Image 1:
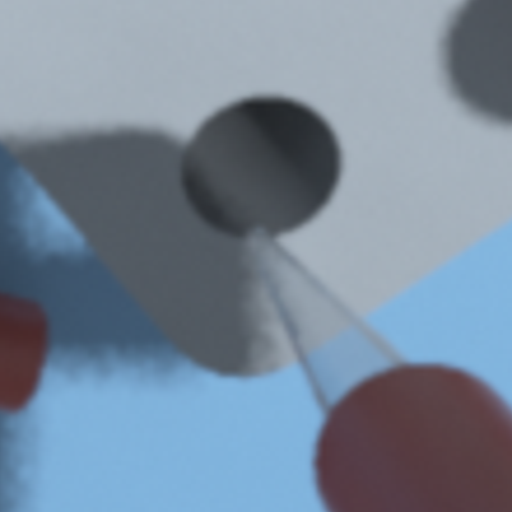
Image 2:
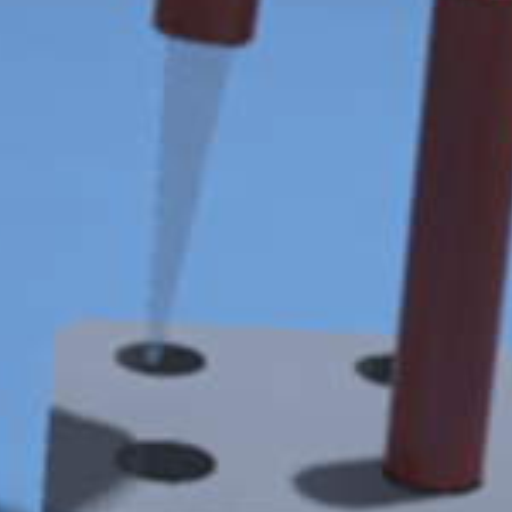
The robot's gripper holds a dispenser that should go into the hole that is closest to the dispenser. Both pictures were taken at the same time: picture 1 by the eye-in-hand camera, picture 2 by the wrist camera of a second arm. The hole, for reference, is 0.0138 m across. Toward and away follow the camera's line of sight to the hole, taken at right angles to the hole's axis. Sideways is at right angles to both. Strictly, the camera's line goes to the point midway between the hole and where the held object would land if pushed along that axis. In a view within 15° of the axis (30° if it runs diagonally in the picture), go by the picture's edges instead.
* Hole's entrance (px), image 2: (165, 461)
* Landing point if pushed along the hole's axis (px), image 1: (220, 167)
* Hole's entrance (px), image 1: (261, 168)
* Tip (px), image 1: (257, 238)
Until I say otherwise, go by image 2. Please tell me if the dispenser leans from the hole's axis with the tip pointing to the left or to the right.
Left
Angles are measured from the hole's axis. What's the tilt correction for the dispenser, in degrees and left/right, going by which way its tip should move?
4° right
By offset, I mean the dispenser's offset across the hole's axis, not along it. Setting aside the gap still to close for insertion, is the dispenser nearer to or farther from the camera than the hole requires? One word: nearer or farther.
farther
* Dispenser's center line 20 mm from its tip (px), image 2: (174, 215)
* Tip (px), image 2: (151, 363)
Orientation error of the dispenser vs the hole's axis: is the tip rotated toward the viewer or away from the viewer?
Toward
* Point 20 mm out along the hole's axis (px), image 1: (324, 280)
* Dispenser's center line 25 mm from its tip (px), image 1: (339, 351)
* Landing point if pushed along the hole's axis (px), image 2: (145, 453)
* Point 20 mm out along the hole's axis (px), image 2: (176, 320)
